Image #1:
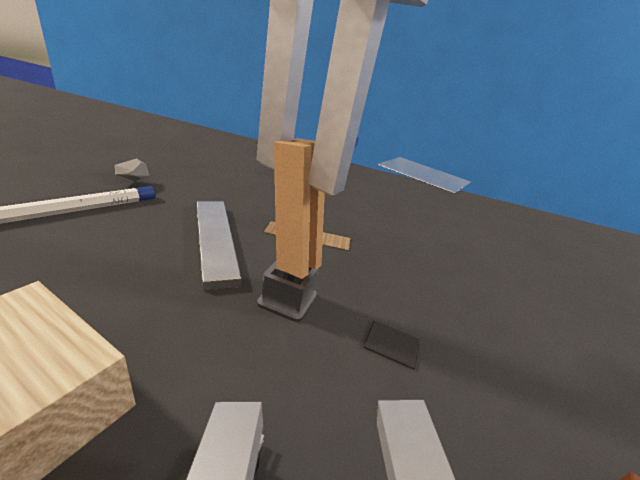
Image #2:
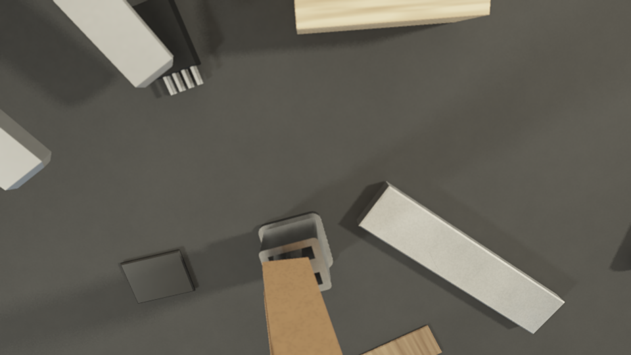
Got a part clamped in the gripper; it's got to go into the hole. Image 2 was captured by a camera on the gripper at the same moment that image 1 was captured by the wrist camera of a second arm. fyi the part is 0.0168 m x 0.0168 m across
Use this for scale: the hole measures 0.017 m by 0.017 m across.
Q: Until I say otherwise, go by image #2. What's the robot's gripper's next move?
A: Swing the part's back end 9° left, pivoting on its tip. Roll it 15° counterclockwise, as seen from its back end. Shift the part 3.5 mm right and 1.4 mm towards the camera. Then slide it straight in.
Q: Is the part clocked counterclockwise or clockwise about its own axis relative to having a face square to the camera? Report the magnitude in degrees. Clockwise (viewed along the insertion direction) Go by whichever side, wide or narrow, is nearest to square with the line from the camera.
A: clockwise, 9°
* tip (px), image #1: [299, 266]
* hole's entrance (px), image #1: [291, 270]
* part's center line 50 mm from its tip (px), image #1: [300, 172]
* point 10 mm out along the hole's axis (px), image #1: [294, 255]
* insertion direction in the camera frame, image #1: [-0.16, 0.85, 0.51]
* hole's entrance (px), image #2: [295, 270]
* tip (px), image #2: [286, 279]
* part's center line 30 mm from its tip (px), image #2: [298, 335]
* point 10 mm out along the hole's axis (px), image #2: [295, 285]
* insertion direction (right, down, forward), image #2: [-0.03, -0.31, 0.95]
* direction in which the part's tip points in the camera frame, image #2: [-0.19, -0.31, 0.93]
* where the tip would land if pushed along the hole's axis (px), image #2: [286, 273]
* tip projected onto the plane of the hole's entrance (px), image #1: [298, 272]
